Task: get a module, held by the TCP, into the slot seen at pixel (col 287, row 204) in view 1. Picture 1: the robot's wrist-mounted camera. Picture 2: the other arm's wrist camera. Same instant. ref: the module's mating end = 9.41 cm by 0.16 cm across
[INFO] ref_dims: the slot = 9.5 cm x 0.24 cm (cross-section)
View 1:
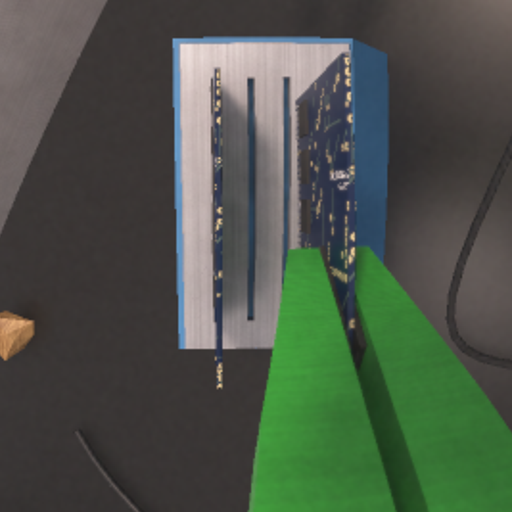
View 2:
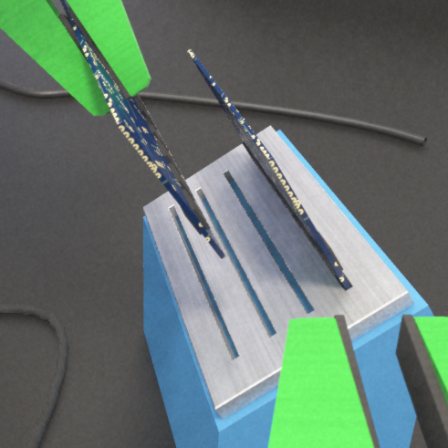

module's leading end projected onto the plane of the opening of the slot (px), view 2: (224, 238)
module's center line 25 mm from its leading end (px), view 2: (140, 121)
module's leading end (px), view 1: (300, 248)
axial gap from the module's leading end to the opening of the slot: 34.8 mm
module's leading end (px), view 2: (177, 170)
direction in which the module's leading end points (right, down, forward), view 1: [0.03, 0.07, 1.00]

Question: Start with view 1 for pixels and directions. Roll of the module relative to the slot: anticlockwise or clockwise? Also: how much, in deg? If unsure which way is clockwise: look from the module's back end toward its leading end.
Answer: 0°
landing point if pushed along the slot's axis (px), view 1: (285, 225)
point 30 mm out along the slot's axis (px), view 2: (188, 191)

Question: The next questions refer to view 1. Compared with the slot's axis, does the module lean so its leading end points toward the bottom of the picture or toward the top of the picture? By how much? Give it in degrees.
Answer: down, 9°

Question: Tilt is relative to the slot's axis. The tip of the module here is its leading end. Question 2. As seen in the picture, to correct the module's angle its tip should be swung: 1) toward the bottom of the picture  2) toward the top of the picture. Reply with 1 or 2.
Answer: 2

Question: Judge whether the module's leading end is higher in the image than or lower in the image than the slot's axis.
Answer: lower
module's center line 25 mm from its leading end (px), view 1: (317, 257)
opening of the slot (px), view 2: (229, 250)
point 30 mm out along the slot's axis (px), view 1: (300, 220)
